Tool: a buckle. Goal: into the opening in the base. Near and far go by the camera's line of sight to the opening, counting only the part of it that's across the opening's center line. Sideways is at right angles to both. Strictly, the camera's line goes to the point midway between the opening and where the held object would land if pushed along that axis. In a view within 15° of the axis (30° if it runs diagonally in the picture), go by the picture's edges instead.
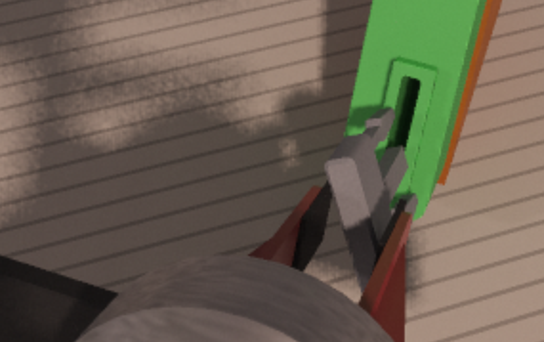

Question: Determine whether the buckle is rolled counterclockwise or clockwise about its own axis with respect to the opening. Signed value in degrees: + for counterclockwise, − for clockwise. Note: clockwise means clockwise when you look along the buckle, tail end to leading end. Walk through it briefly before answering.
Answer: Across its leading end, its midline runs from (390, 158) to (405, 155)
Matched to the opening, that would run from (390, 154) to (406, 159)
So it's rolled about 27° counterclockwise
Answer: 27
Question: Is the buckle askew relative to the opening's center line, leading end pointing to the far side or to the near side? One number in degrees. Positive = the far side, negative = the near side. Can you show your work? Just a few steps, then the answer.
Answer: Leading end at (398, 157)
30 mm back along its center line: (374, 201)
If it were straight, that would be at (374, 201)
The difference has a component of 0.0 px to the near side
At about 3.56 px/mm, that's 0.0 / 3.56 = 0.0 mm
Its tail end leans asin(0.0 / 30) = 0° that way
Answer: 0
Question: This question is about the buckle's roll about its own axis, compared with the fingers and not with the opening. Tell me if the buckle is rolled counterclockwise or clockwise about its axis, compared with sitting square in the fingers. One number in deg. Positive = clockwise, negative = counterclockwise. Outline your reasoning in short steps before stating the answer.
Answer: Across its leading end, its midline runs from (390, 158) to (405, 155)
Square in the fingers, that would run from (390, 154) to (406, 159)
So it's rolled about 27° counterclockwise
Answer: -27
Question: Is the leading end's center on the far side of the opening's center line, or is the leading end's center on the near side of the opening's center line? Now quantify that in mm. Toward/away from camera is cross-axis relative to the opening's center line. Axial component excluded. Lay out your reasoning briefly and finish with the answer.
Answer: Leading end at (398, 157), opening at (399, 132)
Gap along the axis ≈ 2.6 mm
Pushed straight in, it lands at (400, 153)
Its miss has a component of 18.1 px to the far side
Scale that way ≈ 3.27 px/mm
Offset = 18.1 / 3.27 = 5.5 mm
Answer: 5.5 mm to the far side
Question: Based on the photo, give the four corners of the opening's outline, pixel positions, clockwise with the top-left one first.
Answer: (402, 74), (422, 80), (396, 187), (377, 182)
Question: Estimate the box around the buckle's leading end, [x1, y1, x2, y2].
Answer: [377, 107, 418, 205]
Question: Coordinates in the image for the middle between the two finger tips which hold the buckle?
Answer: (361, 219)
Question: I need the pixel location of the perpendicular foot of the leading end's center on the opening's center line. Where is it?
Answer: (397, 135)
